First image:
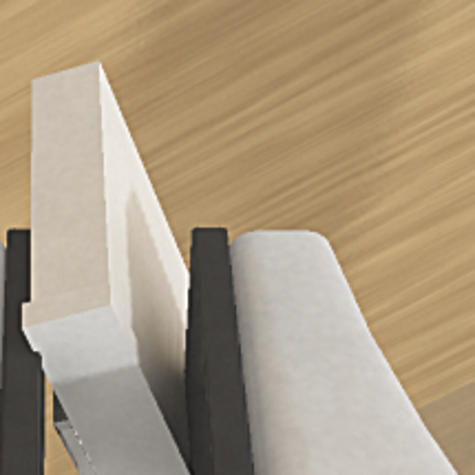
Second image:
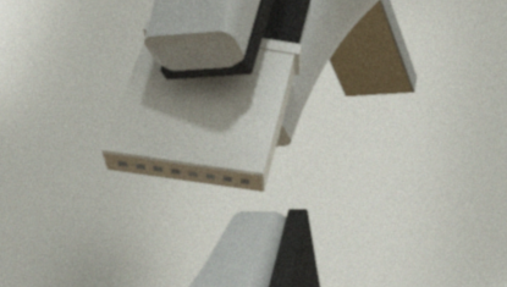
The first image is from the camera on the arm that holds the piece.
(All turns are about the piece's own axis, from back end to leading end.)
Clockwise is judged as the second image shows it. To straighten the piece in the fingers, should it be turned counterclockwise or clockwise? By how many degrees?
counterclockwise, 19°
